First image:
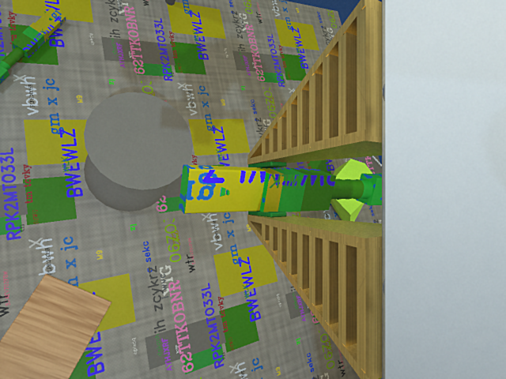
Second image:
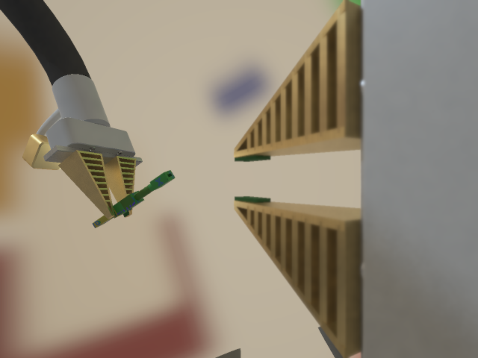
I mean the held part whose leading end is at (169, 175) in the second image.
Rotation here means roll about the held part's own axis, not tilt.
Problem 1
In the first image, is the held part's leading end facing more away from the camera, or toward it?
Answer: Away
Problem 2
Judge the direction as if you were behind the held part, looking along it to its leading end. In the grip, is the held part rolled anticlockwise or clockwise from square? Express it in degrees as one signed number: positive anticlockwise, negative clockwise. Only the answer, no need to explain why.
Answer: -17
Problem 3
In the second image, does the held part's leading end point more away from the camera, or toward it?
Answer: Toward
